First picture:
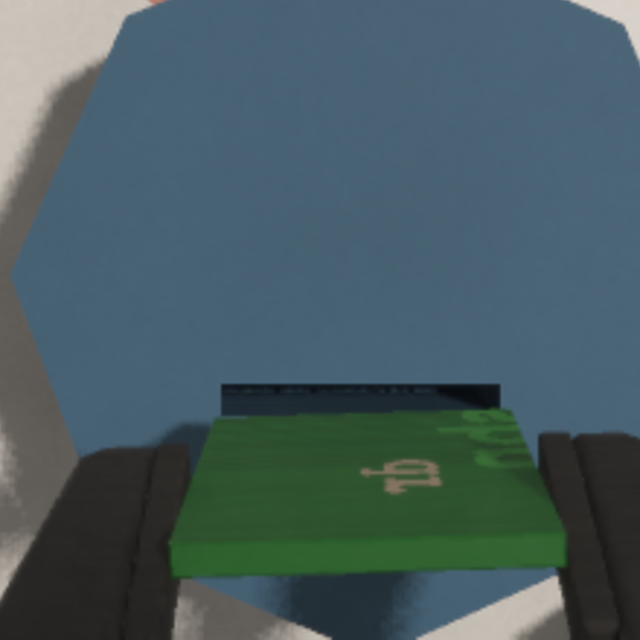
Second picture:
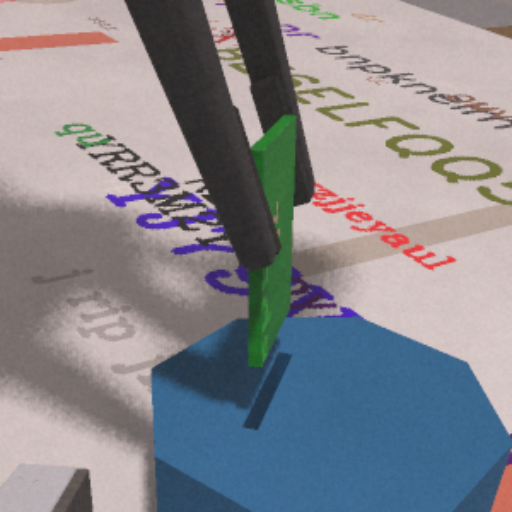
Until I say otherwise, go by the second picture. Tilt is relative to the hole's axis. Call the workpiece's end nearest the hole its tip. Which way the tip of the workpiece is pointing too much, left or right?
It points too much to the right.

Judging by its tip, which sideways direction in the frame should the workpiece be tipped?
Left

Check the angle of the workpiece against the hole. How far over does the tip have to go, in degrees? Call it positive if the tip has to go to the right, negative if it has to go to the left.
-3°

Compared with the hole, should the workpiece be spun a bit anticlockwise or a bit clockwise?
clockwise

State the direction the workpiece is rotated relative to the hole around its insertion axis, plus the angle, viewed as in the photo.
counterclockwise, 3°

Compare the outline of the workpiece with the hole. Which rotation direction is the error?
Counterclockwise

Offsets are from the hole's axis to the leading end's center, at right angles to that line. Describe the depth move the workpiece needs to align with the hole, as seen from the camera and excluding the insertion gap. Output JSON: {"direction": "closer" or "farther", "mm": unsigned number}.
{"direction": "closer", "mm": 1.0}

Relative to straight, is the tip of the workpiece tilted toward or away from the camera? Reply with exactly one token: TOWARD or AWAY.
TOWARD

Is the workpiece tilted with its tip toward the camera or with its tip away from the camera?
It's tilted 6° with its tip toward the camera.
